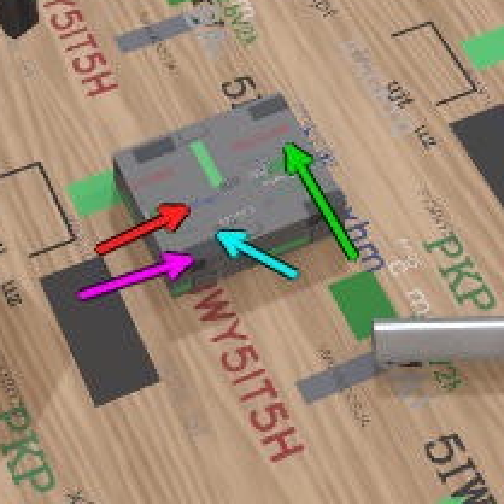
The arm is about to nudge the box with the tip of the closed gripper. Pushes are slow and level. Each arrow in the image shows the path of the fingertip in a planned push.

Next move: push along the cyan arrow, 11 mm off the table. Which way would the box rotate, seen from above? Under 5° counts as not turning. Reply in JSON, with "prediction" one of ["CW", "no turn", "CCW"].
{"prediction": "CW"}
